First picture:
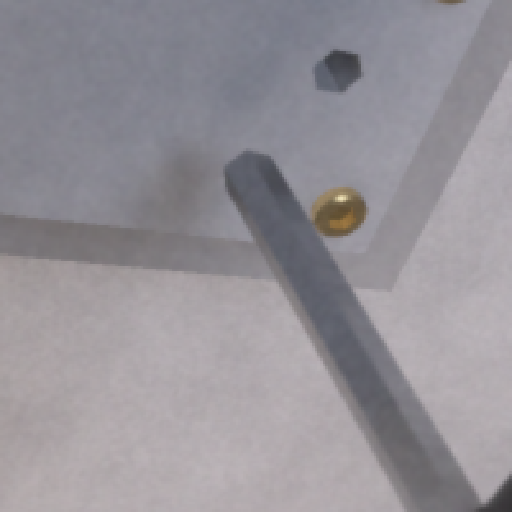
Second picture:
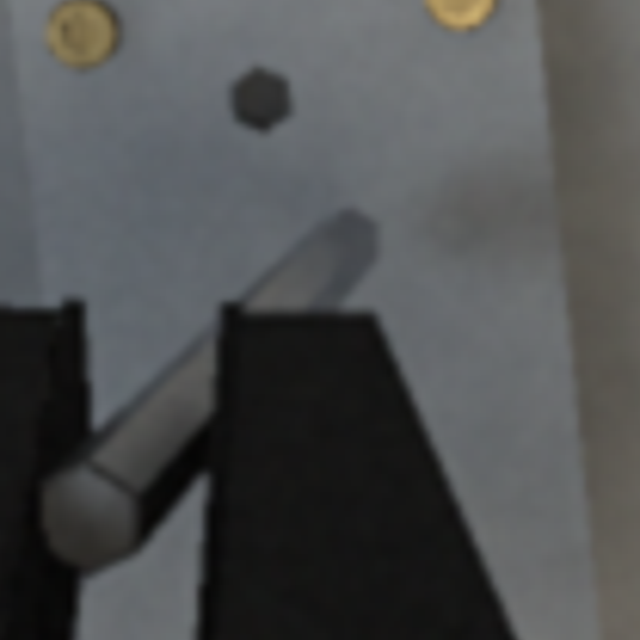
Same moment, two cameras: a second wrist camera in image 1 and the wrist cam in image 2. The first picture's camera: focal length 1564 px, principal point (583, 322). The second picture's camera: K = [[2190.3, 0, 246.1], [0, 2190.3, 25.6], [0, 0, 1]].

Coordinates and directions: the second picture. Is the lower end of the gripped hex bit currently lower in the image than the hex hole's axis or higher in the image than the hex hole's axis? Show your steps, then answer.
Tip at (349, 239), hex hole at (261, 99)
Gap along the axis ≈ 9.4 mm
Pushed straight in, it lands at (355, 219)
Its miss has a component of 119.0 px toward the bottom of the picture
Scale that way ≈ 13.14 px/mm
Offset = 119.0 / 13.14 = 9.1 mm
=> lower
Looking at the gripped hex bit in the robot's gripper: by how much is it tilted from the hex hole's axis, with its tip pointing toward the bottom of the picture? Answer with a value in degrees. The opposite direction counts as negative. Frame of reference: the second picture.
-1
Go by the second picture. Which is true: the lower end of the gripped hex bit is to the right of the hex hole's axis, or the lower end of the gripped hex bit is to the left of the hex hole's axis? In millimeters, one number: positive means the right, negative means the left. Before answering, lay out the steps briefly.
Tip at (349, 239), hex hole at (261, 99)
Gap along the axis ≈ 9.4 mm
Pushed straight in, it lands at (355, 219)
Its miss has a component of 94.5 px to the right
Scale that way ≈ 13.19 px/mm
Offset = 94.5 / 13.19 = 7.2 mm
=> +7.2
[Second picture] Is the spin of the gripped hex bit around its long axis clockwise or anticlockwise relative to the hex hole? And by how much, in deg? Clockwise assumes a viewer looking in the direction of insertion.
clockwise, 7°
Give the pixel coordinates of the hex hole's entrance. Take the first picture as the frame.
(337, 71)
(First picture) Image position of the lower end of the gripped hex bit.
(247, 171)
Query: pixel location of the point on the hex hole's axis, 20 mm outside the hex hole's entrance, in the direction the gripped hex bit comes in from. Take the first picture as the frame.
(409, 205)
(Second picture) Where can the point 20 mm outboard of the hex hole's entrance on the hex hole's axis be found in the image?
(235, 127)
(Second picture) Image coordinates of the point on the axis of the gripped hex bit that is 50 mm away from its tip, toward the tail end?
(192, 407)
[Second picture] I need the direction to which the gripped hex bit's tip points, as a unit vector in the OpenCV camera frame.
[0.20, -0.07, 0.98]
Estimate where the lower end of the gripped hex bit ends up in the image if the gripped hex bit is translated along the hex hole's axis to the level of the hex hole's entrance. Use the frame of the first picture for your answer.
(219, 108)
